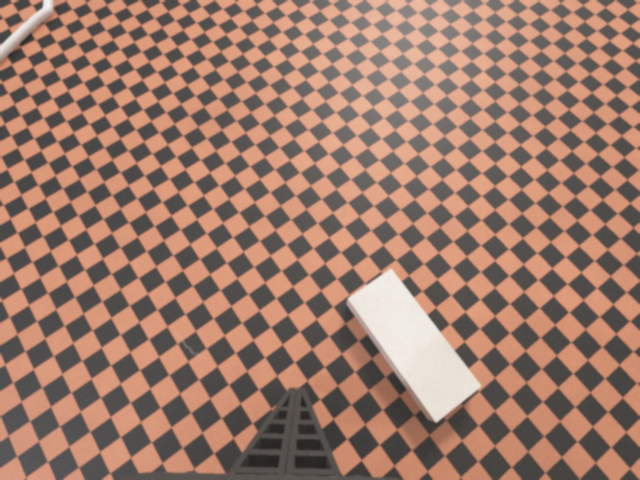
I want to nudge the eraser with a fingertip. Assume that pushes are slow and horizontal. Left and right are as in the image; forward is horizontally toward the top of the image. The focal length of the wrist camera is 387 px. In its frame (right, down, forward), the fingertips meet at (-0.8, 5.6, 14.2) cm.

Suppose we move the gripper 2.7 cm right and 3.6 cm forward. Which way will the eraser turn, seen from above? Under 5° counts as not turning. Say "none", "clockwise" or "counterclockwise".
clockwise

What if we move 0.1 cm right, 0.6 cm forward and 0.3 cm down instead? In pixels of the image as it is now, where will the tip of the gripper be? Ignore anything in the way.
(300, 375)

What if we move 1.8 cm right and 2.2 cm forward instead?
(344, 331)
